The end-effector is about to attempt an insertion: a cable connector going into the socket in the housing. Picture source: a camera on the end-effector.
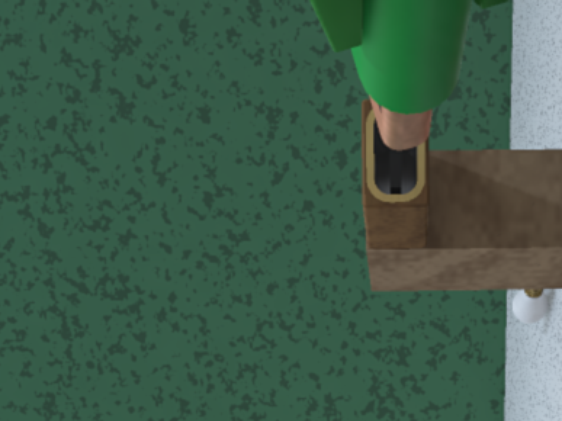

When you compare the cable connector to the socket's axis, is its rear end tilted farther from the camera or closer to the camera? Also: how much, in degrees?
closer, 0.1°

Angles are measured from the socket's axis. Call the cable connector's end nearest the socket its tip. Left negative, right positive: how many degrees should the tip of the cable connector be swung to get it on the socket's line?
2.1°

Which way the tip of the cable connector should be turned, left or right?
It should be turned to the right.

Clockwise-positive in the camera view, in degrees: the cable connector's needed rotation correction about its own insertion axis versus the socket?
15.9°

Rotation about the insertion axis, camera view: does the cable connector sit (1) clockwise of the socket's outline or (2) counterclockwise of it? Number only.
2

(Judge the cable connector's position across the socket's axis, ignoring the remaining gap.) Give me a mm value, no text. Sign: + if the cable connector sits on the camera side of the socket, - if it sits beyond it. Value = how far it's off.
6.4

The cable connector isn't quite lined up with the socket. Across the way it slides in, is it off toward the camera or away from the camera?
toward
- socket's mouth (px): (395, 152)
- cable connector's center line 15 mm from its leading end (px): (399, 12)
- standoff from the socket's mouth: 24.3 mm
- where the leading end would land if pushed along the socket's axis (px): (397, 194)
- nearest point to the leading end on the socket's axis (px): (392, 46)
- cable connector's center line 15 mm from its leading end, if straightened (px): (394, 12)
